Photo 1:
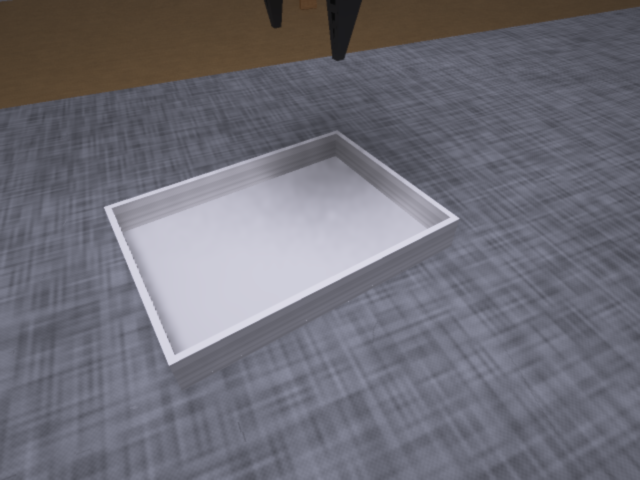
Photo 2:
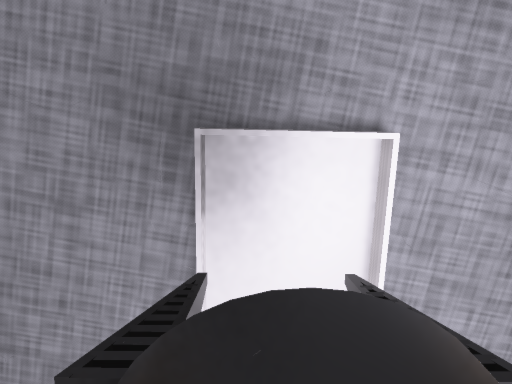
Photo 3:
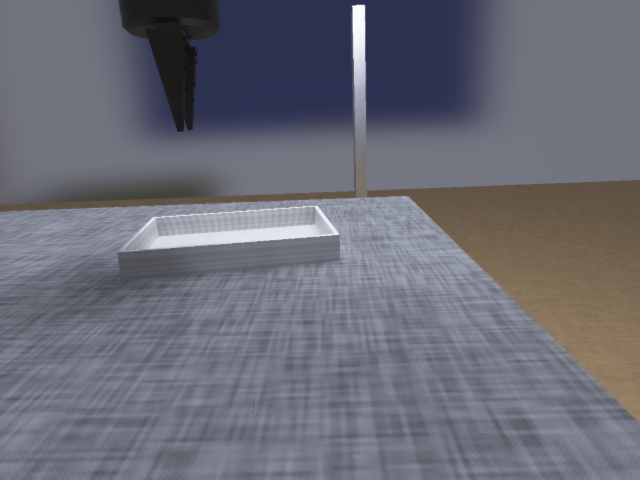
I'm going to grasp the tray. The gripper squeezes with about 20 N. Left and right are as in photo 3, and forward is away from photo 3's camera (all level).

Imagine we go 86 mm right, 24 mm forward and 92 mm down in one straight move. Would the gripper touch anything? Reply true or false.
false
